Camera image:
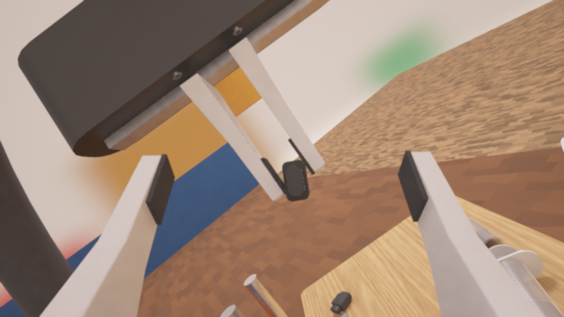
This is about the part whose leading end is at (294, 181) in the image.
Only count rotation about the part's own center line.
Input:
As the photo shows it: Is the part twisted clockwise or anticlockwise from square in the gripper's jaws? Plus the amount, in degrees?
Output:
Clockwise, 26 deg
